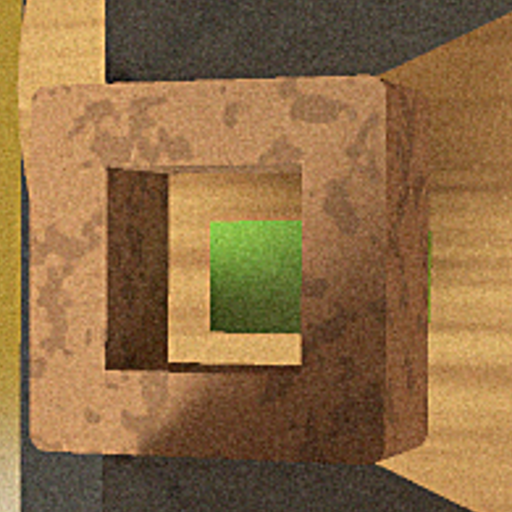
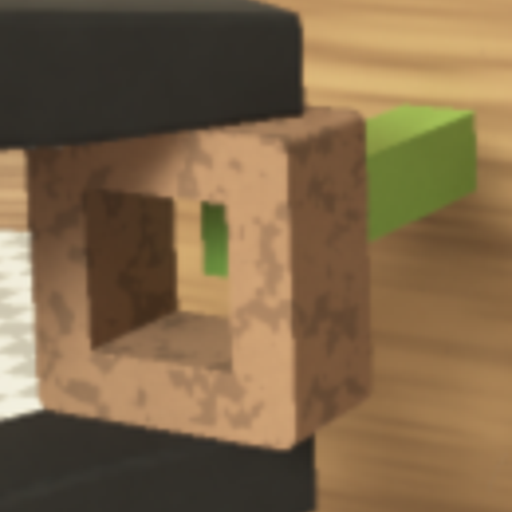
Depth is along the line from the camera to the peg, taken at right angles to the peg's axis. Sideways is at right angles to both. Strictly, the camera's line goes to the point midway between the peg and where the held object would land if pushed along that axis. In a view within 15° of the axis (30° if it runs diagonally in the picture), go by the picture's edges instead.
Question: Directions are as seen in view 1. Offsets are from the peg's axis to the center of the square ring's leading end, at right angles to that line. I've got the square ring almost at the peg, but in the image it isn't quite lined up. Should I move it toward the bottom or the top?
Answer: bottom
